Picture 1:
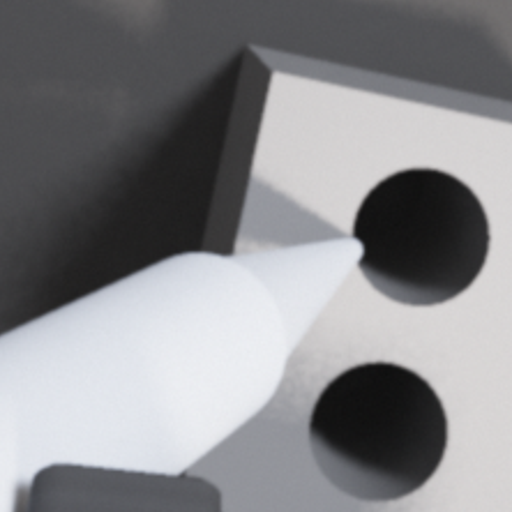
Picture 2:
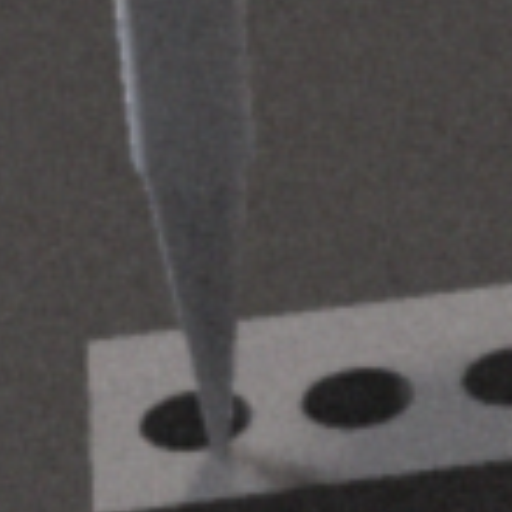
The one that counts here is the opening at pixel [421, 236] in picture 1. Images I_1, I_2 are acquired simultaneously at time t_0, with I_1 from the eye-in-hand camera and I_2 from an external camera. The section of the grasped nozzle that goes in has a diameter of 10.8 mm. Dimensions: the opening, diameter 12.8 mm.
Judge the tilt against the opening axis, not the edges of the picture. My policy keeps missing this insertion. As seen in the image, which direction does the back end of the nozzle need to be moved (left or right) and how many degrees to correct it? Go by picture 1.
Right, 18.7 degrees
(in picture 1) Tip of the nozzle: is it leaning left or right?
Right.
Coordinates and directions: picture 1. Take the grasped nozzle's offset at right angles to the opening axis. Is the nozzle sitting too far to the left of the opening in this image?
Yes
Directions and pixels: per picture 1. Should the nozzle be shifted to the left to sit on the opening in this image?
No
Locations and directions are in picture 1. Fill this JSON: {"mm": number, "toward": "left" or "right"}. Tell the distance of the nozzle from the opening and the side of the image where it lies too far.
{"mm": 7, "toward": "left"}
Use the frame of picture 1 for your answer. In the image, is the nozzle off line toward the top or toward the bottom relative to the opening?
Toward the bottom
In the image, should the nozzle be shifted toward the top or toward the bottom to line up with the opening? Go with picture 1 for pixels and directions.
Toward the top
